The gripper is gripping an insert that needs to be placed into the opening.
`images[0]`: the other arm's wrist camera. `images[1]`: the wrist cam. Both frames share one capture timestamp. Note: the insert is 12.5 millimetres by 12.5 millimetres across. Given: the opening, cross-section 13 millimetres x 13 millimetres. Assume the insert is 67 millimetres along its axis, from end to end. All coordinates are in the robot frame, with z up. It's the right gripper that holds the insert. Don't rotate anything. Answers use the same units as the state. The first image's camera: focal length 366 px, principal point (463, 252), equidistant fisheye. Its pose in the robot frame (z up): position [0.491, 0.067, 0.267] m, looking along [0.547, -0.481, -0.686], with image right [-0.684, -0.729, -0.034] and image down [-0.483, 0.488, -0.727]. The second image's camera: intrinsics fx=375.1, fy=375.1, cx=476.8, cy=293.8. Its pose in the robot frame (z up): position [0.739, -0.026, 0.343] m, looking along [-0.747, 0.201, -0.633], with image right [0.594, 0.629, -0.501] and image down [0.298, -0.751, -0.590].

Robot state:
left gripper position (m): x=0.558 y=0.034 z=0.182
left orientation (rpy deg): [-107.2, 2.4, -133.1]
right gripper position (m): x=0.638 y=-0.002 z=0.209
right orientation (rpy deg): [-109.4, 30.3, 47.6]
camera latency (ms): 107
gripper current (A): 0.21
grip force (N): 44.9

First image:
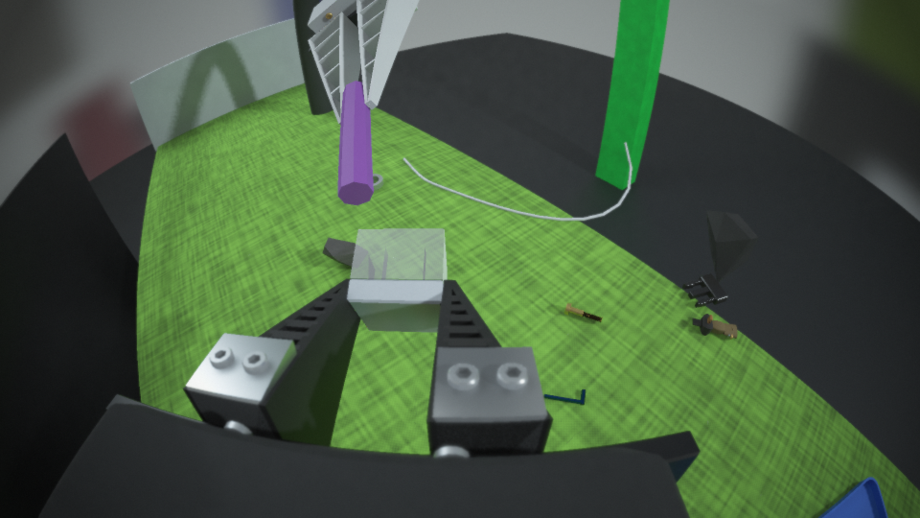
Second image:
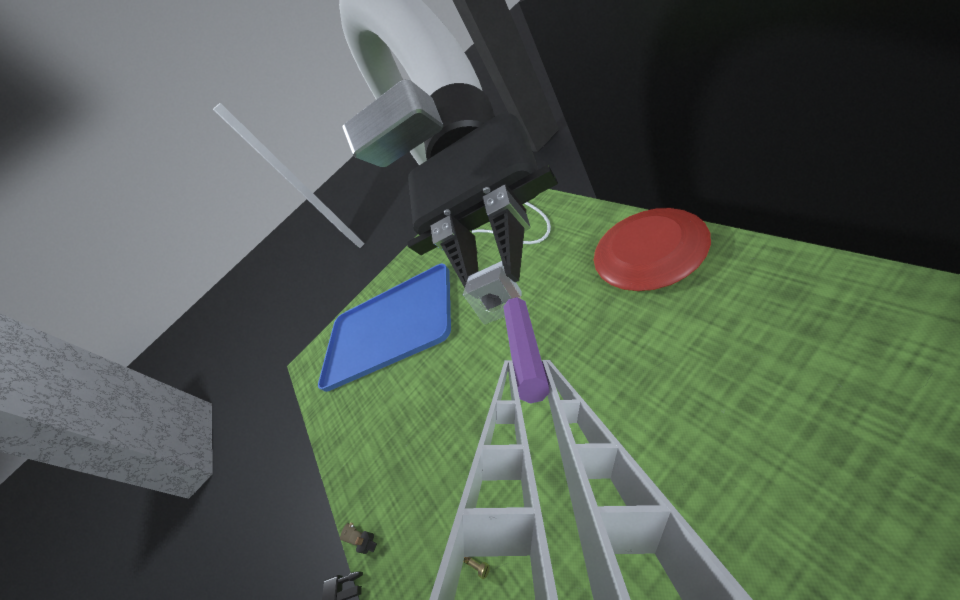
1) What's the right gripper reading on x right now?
0.638 m
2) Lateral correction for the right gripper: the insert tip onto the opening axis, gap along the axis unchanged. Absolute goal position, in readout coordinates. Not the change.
x=0.625 y=-0.017 z=0.205
